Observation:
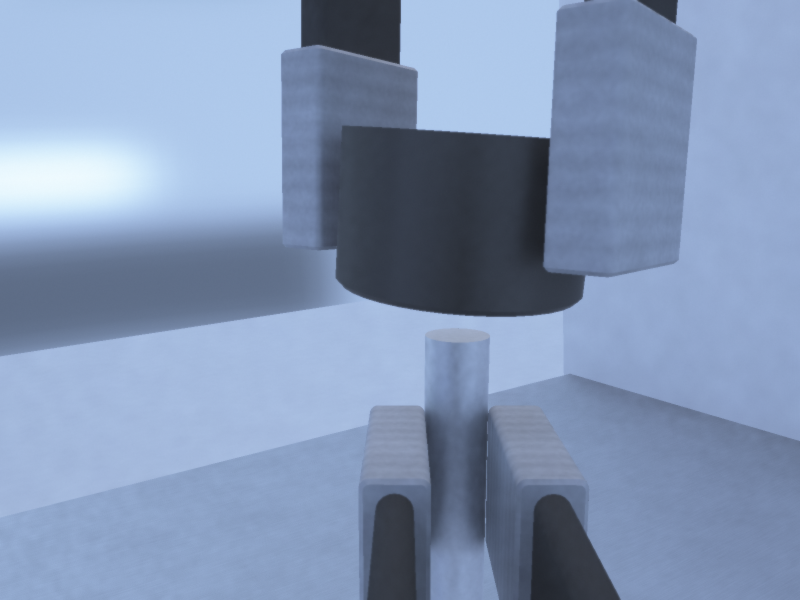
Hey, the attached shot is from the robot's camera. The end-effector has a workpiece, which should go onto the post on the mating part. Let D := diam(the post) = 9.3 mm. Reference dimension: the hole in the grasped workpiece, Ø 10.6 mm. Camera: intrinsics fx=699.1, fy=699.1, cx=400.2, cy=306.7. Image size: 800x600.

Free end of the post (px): (457, 335)
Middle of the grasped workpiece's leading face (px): (457, 287)
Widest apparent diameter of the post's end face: 65 px
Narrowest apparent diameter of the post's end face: 14 px
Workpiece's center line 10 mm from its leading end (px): (463, 212)
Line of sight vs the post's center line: 77°
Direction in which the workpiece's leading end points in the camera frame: [-0.06, 0.97, 0.23]
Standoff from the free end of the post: 8 mm
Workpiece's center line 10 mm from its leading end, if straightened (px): (458, 212)
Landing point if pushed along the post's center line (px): (456, 342)

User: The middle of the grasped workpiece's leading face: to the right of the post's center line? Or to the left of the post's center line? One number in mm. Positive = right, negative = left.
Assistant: 0

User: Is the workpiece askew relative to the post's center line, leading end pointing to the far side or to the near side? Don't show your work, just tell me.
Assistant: Far side

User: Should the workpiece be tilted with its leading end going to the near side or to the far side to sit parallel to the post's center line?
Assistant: Near side

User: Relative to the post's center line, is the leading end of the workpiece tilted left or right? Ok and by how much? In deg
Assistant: 4° left

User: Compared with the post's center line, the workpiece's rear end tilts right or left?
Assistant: Right

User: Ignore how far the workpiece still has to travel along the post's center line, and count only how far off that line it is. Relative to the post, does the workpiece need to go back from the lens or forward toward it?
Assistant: Back from the lens, 5 mm.

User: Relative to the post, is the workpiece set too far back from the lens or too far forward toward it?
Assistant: Too far forward toward the lens, 5 mm.
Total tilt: 5°
